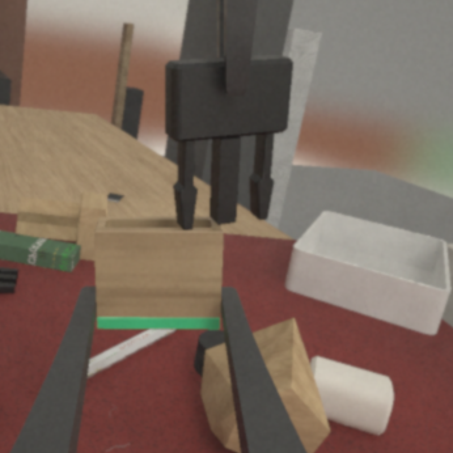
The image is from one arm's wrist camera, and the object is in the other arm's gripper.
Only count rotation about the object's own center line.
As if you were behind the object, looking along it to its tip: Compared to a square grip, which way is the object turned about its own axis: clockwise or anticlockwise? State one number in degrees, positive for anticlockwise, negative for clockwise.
17

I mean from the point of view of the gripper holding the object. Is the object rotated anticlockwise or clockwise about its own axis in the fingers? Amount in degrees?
17° anticlockwise

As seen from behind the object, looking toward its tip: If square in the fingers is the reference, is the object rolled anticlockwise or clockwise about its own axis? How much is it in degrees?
17° anticlockwise

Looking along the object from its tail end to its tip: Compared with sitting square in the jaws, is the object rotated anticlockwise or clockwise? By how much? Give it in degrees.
17° anticlockwise
